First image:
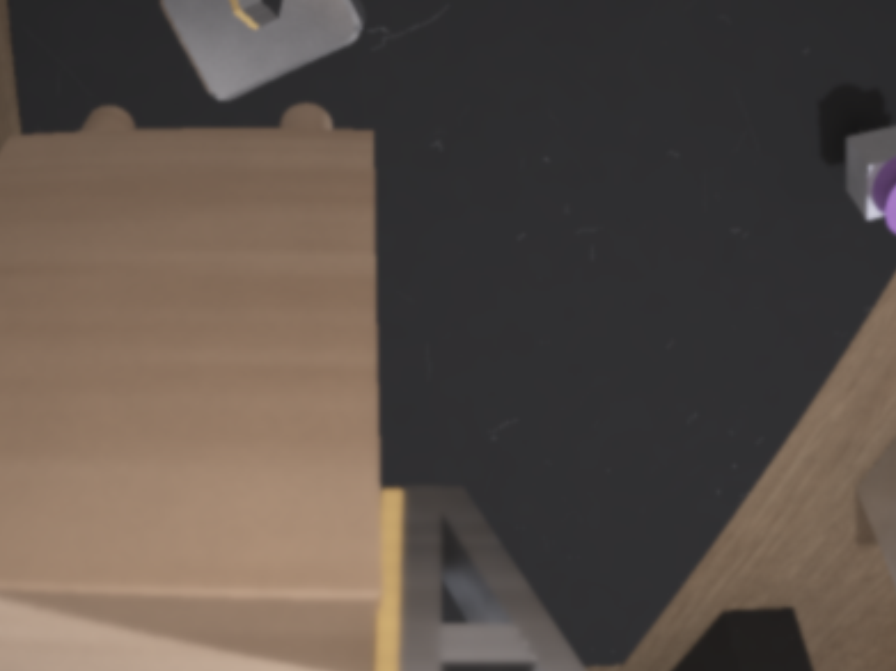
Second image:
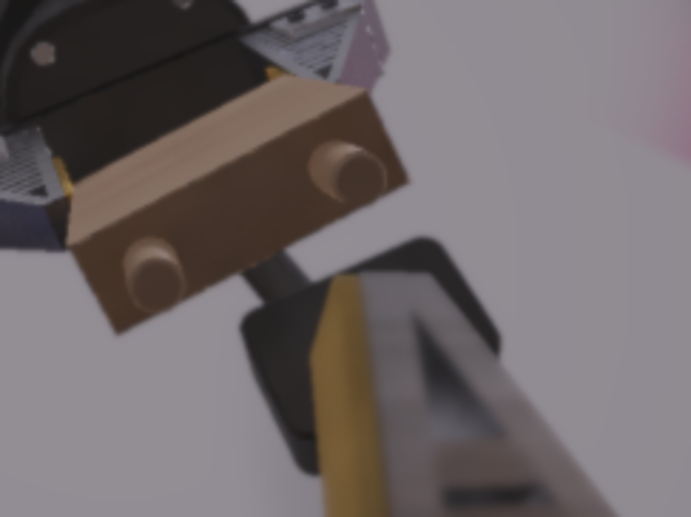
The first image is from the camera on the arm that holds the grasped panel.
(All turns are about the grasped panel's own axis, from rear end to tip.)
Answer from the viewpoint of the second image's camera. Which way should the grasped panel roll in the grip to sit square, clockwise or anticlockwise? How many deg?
Clockwise, 5°
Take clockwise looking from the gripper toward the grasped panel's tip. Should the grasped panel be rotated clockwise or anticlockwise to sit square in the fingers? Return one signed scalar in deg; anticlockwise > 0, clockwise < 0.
+5
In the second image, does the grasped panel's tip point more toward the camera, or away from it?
Toward
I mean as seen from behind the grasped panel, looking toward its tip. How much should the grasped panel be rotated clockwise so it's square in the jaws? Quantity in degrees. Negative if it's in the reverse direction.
-5
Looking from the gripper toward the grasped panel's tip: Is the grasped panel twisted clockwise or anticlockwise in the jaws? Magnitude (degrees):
Clockwise, 5°
